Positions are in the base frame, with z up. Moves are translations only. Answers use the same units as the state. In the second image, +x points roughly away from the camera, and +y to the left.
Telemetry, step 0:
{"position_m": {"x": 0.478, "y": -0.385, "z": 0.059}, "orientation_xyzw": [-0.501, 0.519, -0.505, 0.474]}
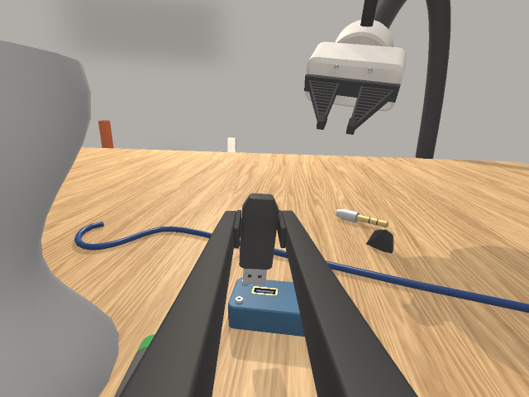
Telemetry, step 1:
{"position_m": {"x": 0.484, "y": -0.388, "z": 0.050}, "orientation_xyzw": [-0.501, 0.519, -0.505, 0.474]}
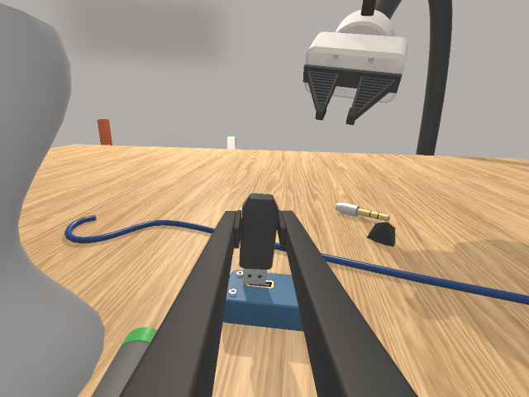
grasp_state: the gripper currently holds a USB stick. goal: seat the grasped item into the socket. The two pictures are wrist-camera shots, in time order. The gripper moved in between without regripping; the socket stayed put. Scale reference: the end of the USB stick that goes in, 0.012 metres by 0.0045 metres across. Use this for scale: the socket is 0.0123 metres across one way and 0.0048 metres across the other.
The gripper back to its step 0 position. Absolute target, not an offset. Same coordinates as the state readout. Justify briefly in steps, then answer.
Now at {"x": 0.484, "y": -0.388, "z": 0.050}
Move by {"x": -0.006, "y": 0.003, "z": 0.009}
x: 0.484 - 0.006 = 0.478
y: -0.388 + 0.003 = -0.385
z: 0.050 + 0.009 = 0.059
Answer: {"x": 0.478, "y": -0.385, "z": 0.059}

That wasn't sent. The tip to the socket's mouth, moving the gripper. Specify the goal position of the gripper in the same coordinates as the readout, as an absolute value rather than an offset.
{"x": 0.483, "y": -0.391, "z": 0.049}
